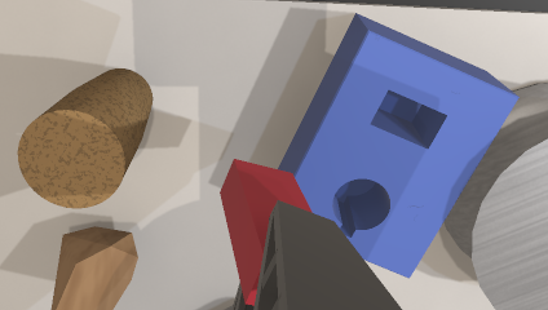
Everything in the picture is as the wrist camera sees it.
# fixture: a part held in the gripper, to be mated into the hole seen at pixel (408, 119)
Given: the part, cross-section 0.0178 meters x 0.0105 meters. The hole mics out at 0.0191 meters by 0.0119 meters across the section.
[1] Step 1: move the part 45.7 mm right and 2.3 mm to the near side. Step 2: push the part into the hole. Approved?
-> No. Tilt the part's tail end 14 deg left and 5 deg to the near side, pivoting on its tip. Then make that move, and push it straight in.
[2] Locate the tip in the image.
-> (256, 182)
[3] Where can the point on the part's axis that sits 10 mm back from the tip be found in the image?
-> (264, 205)
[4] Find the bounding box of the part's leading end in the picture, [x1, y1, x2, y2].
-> [219, 158, 292, 205]
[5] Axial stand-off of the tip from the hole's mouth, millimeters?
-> 12.7 mm
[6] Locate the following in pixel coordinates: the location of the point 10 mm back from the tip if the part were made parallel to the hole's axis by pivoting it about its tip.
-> (254, 205)
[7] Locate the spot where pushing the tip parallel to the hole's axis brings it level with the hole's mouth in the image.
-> (258, 158)
